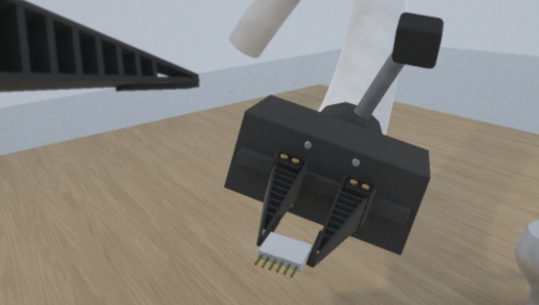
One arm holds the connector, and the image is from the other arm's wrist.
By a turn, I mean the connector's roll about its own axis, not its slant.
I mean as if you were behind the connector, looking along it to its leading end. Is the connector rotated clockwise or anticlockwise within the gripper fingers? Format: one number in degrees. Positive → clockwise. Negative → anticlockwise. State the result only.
6
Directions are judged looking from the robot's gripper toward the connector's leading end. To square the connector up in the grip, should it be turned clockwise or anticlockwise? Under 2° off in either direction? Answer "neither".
Anticlockwise
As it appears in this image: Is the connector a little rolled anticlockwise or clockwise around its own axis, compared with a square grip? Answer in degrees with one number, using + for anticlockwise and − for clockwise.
6
